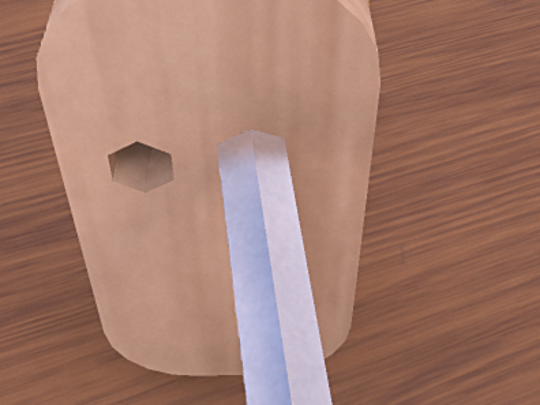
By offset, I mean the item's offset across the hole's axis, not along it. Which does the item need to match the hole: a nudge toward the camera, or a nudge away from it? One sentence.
It needs a nudge away from the camera.
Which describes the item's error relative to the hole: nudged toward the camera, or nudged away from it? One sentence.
It's nudged toward the camera.
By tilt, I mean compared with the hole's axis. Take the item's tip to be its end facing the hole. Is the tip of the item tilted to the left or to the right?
The tip is tilted to the left.
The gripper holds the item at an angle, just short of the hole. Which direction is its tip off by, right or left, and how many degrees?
Left, 7 degrees
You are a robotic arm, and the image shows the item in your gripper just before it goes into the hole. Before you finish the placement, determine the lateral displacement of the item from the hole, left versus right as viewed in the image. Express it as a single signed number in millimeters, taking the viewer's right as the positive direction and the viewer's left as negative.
+11.3 mm
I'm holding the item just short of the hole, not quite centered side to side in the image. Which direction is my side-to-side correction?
Leftward.
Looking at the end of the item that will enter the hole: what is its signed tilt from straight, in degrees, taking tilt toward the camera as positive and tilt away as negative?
9°
